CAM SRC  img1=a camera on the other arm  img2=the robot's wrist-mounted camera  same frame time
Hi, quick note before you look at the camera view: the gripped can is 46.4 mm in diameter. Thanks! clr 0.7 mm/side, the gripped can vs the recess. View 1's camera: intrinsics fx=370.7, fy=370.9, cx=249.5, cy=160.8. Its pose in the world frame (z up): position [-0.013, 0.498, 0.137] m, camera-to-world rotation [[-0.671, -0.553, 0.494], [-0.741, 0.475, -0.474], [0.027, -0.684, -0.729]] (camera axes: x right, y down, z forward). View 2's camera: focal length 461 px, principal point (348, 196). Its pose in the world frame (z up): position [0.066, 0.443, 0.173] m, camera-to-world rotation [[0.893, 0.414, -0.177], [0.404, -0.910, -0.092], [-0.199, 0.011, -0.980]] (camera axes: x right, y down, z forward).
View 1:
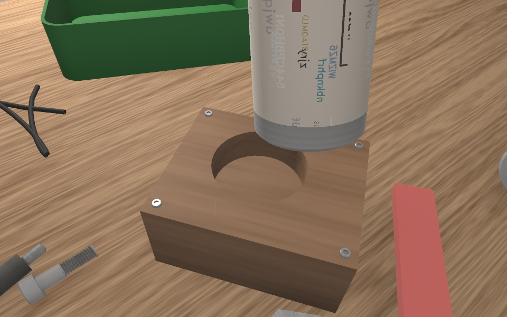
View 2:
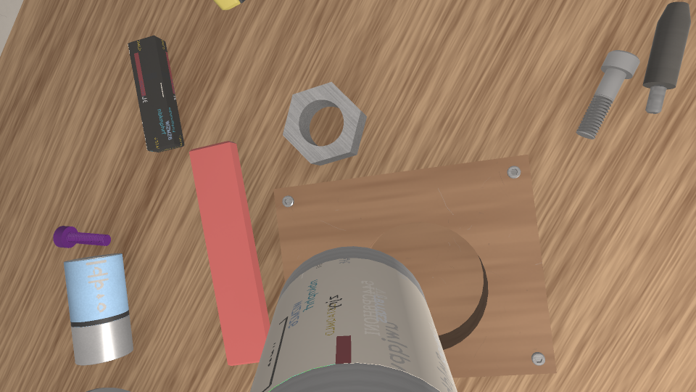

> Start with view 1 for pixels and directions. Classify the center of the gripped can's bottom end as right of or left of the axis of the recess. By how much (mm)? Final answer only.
20 mm right
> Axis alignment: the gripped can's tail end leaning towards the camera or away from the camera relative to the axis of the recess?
away
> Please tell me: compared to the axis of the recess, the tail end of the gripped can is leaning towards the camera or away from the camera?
away
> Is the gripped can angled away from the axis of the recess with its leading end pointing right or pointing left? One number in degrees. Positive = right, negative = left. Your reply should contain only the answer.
7
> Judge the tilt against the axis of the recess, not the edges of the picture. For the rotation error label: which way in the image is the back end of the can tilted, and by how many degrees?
Left, 7°
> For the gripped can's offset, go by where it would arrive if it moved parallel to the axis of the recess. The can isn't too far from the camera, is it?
No, it isn't.
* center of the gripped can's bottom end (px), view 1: (308, 128)
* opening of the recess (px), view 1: (259, 164)
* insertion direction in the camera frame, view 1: [-0.03, 0.68, 0.73]
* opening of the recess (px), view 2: (420, 287)
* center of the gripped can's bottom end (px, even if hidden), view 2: (351, 313)
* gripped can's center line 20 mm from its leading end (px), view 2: (352, 350)
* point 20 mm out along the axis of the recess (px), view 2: (417, 300)
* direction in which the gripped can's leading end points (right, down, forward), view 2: [0.00, -0.26, 0.97]
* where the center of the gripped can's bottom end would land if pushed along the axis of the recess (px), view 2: (366, 293)
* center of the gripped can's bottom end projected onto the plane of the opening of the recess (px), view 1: (300, 172)
